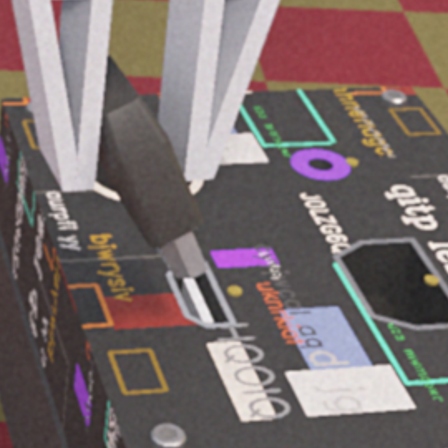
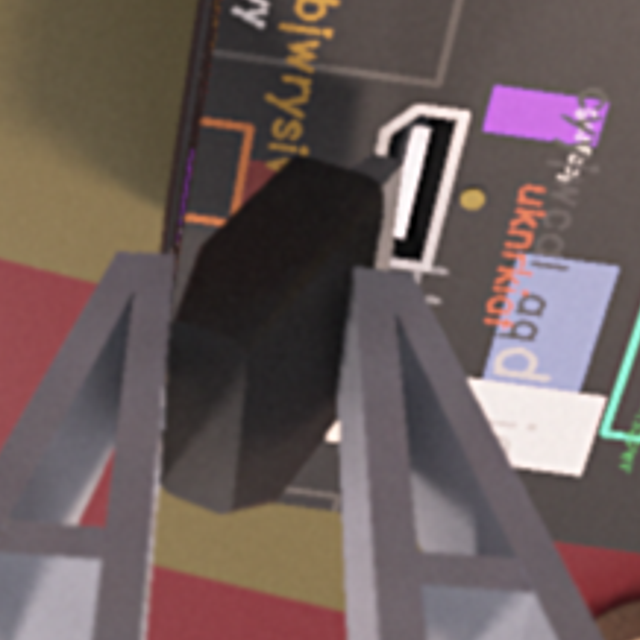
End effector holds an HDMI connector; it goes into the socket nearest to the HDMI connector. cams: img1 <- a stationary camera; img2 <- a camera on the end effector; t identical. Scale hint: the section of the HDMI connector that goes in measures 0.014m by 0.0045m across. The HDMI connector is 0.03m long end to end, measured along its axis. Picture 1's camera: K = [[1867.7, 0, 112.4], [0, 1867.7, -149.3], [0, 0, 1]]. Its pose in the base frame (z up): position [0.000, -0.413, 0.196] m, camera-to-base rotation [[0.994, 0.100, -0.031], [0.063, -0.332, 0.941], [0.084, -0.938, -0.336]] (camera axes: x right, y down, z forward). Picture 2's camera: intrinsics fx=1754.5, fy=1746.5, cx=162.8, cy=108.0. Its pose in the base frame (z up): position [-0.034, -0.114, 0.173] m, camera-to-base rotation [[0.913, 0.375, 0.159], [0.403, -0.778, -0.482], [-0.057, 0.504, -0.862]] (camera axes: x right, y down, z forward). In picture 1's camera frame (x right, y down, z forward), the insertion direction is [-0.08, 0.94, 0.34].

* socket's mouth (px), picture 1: (198, 294)
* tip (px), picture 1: (177, 253)
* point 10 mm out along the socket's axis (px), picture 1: (205, 233)
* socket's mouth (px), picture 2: (409, 188)
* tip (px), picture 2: (369, 227)
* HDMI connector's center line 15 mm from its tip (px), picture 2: (292, 315)
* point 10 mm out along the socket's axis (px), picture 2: (417, 256)
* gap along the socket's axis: 6.9 mm
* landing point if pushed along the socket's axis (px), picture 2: (365, 181)
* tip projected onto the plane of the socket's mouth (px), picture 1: (173, 295)
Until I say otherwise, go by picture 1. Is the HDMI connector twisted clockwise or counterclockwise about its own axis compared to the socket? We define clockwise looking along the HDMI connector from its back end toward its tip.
counterclockwise
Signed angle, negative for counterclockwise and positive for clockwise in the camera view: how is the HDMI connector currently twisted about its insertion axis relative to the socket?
-4.6°
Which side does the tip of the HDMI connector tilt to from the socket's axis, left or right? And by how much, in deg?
24.2 deg right
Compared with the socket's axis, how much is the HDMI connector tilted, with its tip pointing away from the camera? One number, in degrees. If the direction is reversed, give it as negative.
7.9
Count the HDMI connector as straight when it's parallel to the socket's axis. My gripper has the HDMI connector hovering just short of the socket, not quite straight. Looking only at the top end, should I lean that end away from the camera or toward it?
Away from the camera.
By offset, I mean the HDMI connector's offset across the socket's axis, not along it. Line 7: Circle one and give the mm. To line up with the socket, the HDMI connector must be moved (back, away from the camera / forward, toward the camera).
Back, away from the camera, 1.1 mm
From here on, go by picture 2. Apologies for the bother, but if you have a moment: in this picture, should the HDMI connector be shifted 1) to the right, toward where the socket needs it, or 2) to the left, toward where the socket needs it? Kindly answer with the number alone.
1
